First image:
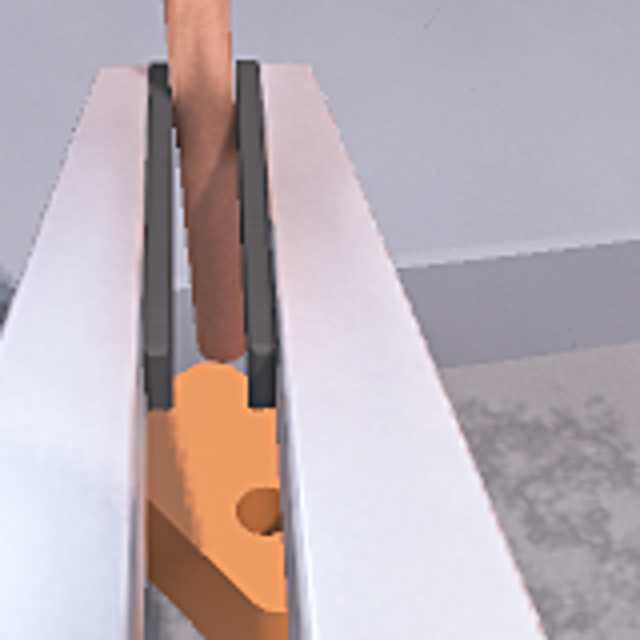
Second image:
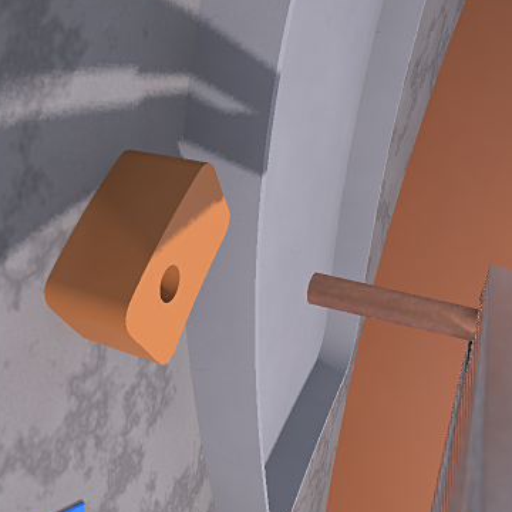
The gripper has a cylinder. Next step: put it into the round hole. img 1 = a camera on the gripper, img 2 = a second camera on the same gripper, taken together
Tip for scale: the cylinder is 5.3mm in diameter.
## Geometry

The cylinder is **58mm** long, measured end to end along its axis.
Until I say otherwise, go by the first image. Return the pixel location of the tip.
(223, 342)
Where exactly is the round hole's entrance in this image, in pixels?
(265, 510)
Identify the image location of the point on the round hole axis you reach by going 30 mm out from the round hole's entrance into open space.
(269, 341)
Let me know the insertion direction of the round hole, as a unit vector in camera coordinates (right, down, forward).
[-0.01, 0.84, 0.55]
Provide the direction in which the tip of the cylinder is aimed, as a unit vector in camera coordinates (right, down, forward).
[0.03, 0.79, 0.61]
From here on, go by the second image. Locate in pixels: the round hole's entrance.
(170, 283)
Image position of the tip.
(313, 288)
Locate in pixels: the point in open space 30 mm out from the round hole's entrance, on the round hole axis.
(321, 323)
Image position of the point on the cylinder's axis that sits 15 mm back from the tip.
(398, 307)
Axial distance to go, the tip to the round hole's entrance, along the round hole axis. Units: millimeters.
27.1 mm
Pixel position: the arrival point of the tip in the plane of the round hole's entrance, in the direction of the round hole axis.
(177, 254)
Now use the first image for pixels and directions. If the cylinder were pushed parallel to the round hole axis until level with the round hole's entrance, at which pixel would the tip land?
(224, 494)
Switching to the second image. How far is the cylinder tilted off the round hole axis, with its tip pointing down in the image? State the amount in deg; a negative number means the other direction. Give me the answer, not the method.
0
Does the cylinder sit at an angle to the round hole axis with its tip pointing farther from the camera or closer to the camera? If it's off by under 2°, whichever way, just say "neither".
farther
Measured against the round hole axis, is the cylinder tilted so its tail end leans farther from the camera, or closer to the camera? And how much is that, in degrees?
5° closer
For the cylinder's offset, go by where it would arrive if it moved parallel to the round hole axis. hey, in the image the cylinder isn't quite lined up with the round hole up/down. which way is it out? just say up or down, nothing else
up
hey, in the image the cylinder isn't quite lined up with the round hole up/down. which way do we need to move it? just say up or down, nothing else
down
